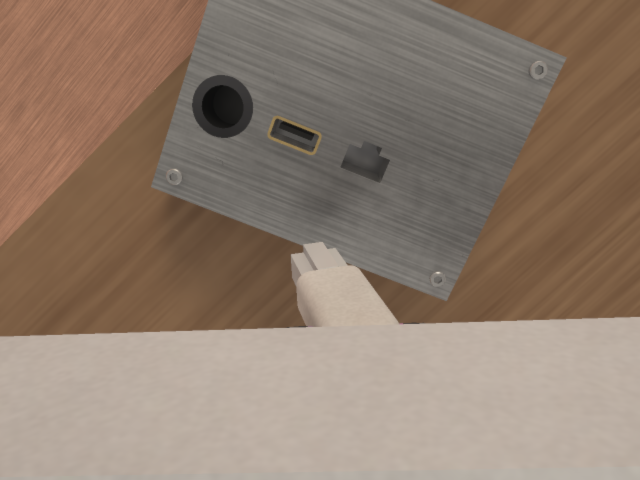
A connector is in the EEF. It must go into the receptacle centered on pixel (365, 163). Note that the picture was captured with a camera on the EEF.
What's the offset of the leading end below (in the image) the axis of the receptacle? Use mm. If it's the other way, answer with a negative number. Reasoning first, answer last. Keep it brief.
Leading end at (313, 262), receptacle at (365, 163)
Gap along the axis ≈ 19.5 mm
Pushed straight in, it lands at (317, 240)
Its miss has a component of 77.7 px toward the bottom of the picture
Scale that way ≈ 3.48 px/mm
Offset = 77.7 / 3.48 = 22.3 mm
=> 22.3

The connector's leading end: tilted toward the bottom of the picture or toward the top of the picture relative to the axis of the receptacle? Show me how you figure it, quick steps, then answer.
Leading end at (313, 262)
30 mm back along its center line: (348, 322)
If it were straight, that would be at (305, 309)
The difference has a component of 15.1 px toward the bottom of the picture
At about 4.49 px/mm, that's 15.1 / 4.49 = 3.4 mm
Its tail end leans asin(3.4 / 30) = 7° that way, so its leading end points toward the top of the picture
=> up

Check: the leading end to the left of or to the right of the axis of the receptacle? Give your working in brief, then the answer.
Leading end at (313, 262), receptacle at (365, 163)
Gap along the axis ≈ 19.5 mm
Pushed straight in, it lands at (317, 240)
Its miss has a component of 47.0 px to the left
Scale that way ≈ 3.56 px/mm
Offset = 47.0 / 3.56 = 13.2 mm
=> left

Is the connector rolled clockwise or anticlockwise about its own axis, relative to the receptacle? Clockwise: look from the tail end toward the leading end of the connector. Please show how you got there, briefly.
Across its leading end, its midline runs from (291, 265) to (335, 259)
Matched to the receptacle, that would run from (292, 256) to (333, 267)
So it's rolled about 24° anticlockwise
=> anticlockwise

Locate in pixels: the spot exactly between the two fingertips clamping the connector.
(355, 334)

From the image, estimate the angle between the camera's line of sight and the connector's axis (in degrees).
28°

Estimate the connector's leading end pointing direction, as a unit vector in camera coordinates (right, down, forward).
[-0.25, -0.38, 0.89]

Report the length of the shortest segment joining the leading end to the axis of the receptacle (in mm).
25.9 mm
